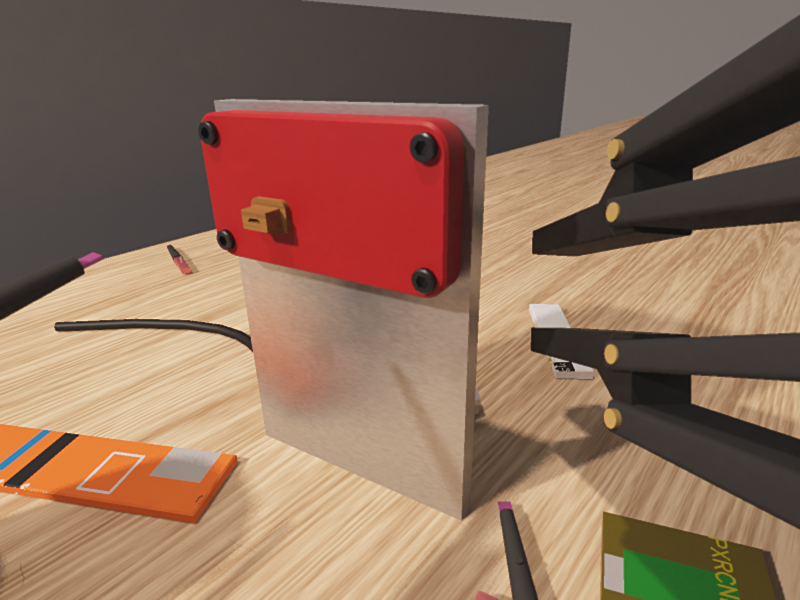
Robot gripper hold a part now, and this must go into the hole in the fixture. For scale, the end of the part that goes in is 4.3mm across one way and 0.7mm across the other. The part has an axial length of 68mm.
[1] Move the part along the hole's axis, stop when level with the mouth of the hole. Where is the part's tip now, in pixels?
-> [251, 207]
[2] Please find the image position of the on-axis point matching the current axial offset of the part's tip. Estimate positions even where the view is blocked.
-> [103, 271]
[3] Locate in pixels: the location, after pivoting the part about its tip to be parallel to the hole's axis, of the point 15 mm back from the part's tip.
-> [21, 278]
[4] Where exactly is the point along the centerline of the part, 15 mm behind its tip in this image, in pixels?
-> [26, 290]
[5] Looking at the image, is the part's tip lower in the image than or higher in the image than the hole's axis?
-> higher
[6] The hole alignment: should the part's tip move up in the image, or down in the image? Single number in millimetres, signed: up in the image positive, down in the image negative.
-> -4
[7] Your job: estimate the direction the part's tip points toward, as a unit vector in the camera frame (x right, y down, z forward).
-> [0.51, -0.50, 0.70]
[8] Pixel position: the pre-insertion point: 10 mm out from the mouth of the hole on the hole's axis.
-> [226, 230]
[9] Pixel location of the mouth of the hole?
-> [254, 220]
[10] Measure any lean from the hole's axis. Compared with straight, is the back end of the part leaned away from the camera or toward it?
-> Away from the camera
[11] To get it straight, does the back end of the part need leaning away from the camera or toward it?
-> Toward the camera
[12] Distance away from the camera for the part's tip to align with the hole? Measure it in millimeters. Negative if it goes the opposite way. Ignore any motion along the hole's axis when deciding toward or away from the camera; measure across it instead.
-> +1
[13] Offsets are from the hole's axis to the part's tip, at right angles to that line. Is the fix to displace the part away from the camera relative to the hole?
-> Yes
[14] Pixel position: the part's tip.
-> [98, 255]
